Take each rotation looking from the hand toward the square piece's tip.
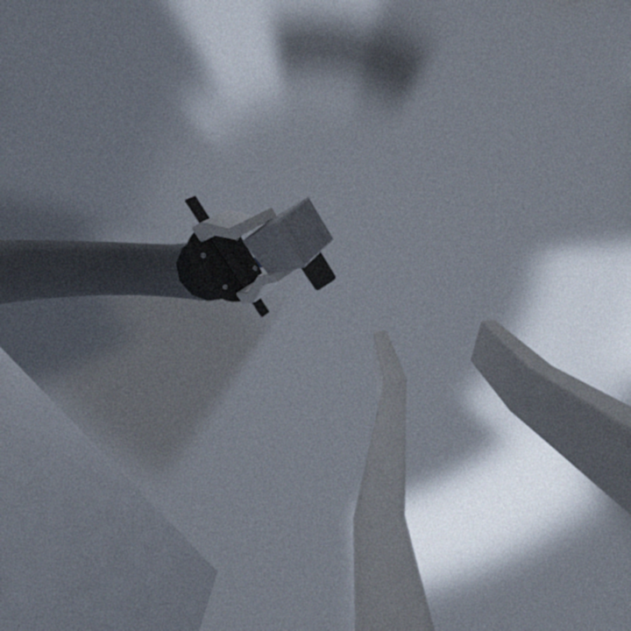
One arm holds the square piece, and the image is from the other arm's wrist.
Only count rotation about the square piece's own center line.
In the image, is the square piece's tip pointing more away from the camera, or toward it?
toward

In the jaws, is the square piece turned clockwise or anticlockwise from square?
clockwise

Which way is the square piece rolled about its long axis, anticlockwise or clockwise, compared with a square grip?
clockwise
